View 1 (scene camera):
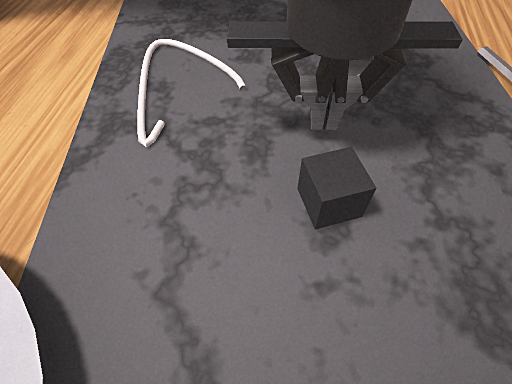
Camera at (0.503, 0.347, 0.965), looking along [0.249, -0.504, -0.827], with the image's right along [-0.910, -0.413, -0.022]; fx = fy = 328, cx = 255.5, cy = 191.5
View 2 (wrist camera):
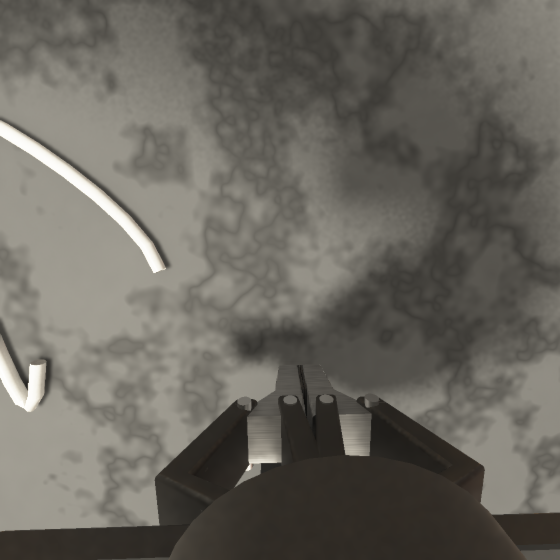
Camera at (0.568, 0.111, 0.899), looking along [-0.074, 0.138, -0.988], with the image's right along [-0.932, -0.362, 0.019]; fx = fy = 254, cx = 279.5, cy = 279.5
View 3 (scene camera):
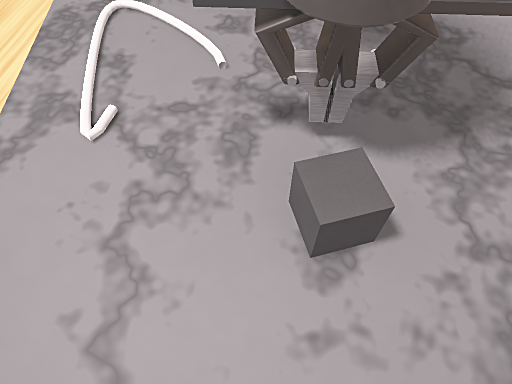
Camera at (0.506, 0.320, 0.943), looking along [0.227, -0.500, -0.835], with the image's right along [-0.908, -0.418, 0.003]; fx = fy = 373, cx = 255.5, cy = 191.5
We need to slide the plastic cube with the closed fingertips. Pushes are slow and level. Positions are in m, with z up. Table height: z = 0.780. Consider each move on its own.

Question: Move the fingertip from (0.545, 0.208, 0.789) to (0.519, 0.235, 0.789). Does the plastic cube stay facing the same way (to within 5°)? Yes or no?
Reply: No

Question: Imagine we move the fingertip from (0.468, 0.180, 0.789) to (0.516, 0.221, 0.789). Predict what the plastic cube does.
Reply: It slides, and turns counterclockwise by about 45° (seen from above).

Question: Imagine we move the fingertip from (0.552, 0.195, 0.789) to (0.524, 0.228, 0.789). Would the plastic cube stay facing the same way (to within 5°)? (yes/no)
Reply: no
